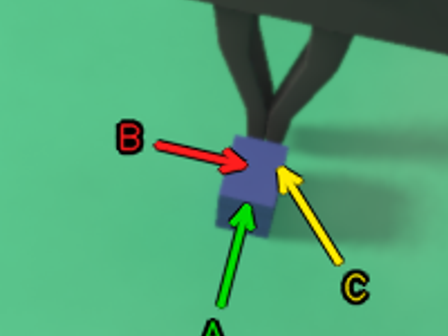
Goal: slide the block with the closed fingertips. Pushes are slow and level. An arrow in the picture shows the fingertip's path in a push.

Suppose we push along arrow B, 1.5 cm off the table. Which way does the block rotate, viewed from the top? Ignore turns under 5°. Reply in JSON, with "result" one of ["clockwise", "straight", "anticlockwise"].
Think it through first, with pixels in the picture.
The push goes from [158, 145] to [242, 164].
In the picture, it goes mostly right.
The center of mass is at [251, 187].
The push's line passes above the center of mass.
Pushing right, above the center of mass, turns it clockwise.
Answer: {"result": "clockwise"}
